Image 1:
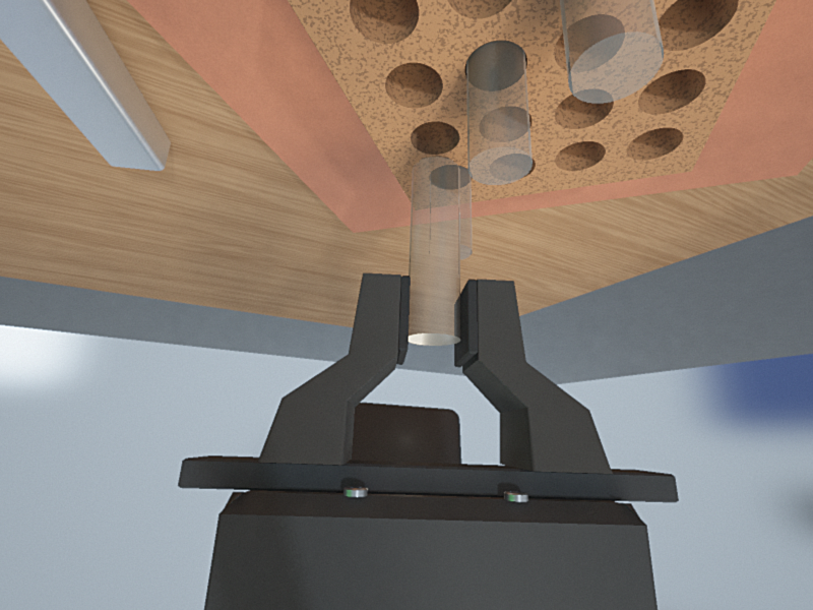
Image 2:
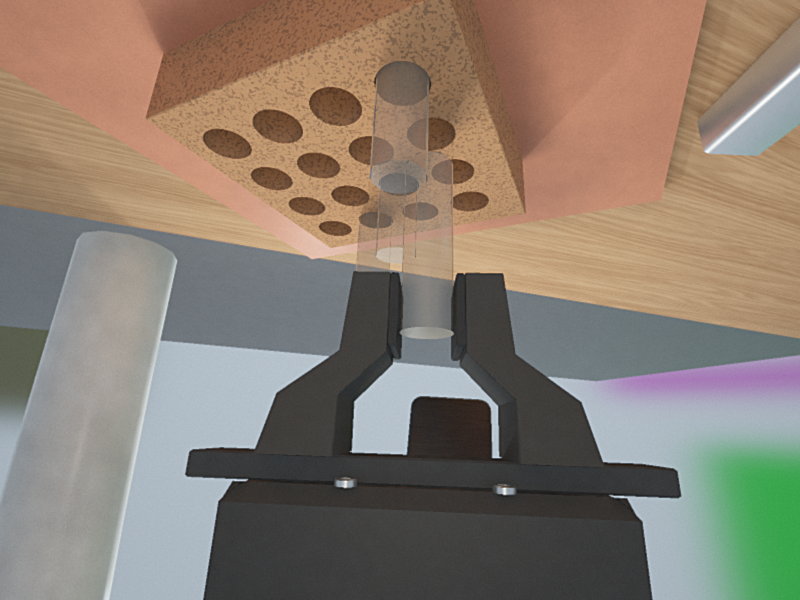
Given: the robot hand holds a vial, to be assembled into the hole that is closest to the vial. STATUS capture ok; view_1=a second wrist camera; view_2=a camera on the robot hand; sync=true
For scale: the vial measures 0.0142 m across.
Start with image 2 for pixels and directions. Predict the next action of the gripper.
It's lined up and straight, so guide it straight in.
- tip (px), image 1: (436, 168)
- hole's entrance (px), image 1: (435, 138)
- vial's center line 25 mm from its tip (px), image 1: (434, 245)
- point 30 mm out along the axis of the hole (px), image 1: (433, 226)
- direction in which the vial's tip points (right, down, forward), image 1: [0.03, -0.95, 0.31]
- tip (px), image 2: (429, 164)
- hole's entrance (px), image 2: (431, 134)
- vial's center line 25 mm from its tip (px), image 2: (428, 239)
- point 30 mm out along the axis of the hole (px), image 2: (429, 221)
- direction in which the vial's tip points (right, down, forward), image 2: [0.03, -0.95, 0.31]
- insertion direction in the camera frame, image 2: [0.04, -0.95, 0.31]
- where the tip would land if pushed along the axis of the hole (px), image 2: (429, 134)
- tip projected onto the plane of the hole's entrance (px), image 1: (436, 139)
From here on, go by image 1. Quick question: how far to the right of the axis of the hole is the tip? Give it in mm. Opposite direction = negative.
0.4
